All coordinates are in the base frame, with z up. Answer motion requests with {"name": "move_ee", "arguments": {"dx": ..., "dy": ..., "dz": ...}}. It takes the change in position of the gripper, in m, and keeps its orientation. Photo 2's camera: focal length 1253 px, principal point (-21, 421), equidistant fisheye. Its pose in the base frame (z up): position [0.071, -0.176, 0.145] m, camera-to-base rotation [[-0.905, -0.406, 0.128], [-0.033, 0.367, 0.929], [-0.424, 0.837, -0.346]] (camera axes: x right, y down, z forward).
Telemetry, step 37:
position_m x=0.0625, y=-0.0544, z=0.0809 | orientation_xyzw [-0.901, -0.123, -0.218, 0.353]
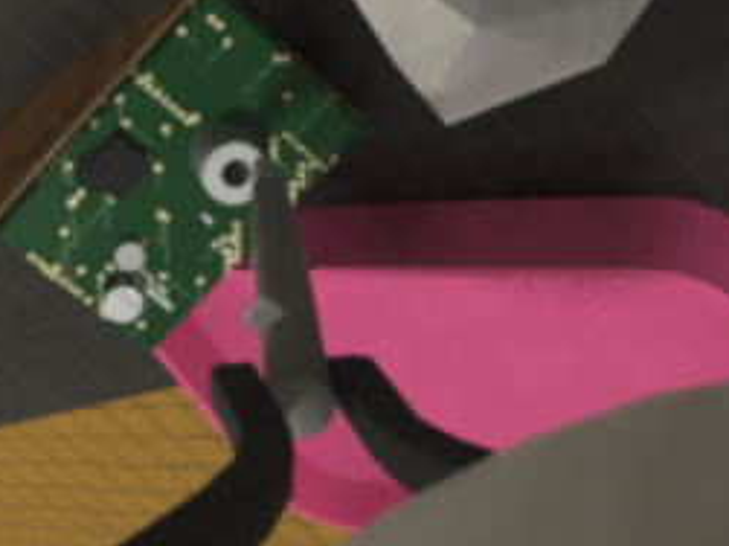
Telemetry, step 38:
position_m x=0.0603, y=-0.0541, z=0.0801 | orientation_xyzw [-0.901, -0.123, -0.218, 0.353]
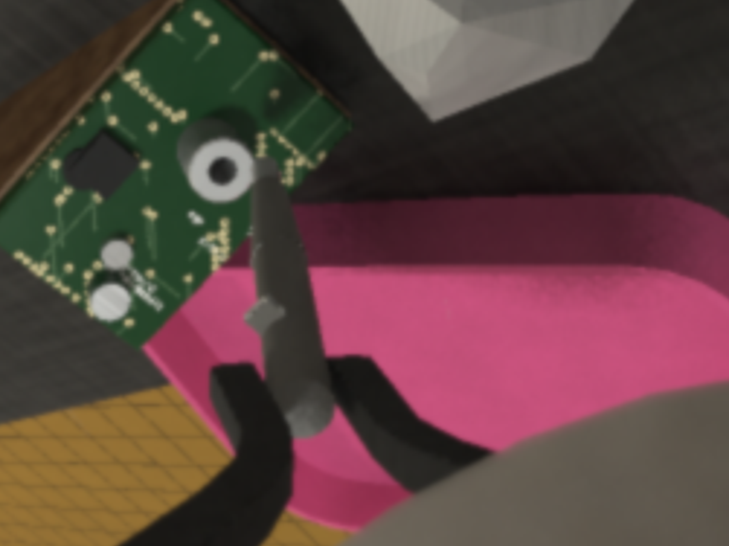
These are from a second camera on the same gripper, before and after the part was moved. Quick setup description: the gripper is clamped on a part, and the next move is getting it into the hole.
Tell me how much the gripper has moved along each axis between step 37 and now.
x=-0.0022, y=0.0003, z=-0.0008
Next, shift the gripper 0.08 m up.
{"name": "move_ee", "arguments": {"dx": 0.0000, "dy": 0.0000, "dz": 0.0800}}
